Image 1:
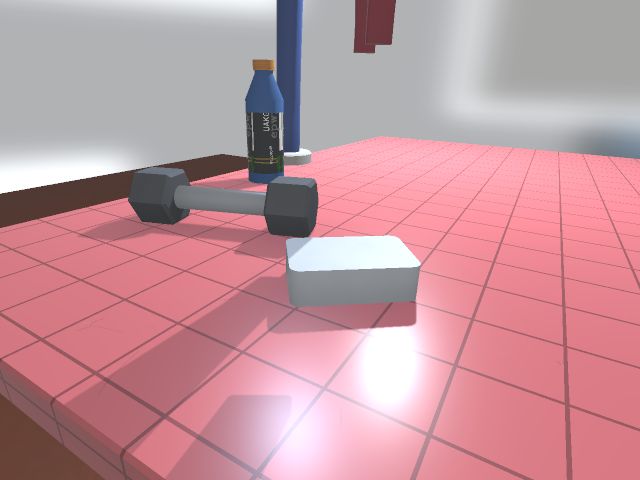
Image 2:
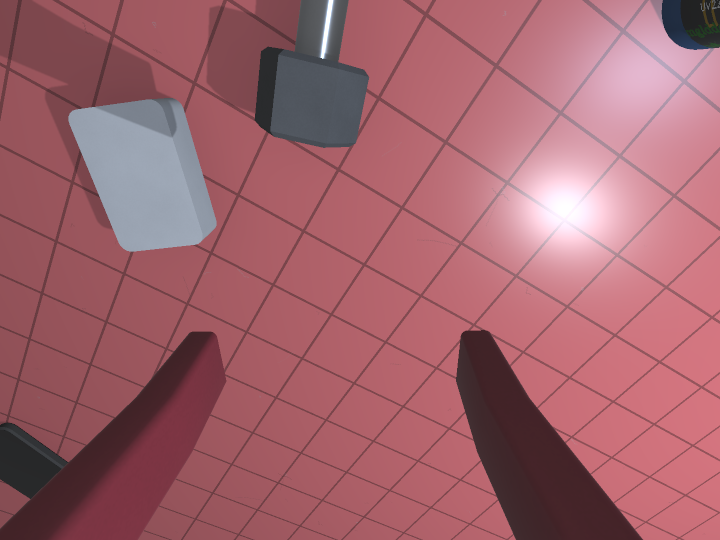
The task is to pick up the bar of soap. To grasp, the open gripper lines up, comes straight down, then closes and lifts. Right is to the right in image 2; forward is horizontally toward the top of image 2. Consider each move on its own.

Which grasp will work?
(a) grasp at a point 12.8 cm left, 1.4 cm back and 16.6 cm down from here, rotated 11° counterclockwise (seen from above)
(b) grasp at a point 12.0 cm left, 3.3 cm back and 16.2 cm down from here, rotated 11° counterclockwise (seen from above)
(a)

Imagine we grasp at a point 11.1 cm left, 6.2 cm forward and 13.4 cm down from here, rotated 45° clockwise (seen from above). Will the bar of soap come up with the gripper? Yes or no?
No

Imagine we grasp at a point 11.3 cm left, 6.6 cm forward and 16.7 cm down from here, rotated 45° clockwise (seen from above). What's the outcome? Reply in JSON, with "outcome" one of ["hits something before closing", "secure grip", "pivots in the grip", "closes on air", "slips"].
{"outcome": "slips"}

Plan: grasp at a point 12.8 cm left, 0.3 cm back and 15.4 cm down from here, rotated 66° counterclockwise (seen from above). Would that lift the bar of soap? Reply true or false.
false

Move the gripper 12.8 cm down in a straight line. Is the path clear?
Yes

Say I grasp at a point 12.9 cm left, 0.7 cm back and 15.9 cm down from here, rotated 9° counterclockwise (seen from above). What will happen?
It's held firmly, and lifts cleanly.

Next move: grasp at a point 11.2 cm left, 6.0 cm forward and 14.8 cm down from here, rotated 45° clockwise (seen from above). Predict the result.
It slips out as the fingers close.

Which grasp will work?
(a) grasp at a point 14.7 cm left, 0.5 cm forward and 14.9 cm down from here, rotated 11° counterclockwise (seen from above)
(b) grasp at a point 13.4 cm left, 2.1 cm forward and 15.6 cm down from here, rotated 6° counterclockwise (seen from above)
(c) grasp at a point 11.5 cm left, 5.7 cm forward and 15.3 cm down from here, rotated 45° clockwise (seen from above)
(b)

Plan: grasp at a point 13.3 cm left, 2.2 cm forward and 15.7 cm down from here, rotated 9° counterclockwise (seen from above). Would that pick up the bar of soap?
Yes.

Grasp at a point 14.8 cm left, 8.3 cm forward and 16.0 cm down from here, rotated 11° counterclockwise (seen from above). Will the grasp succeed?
No
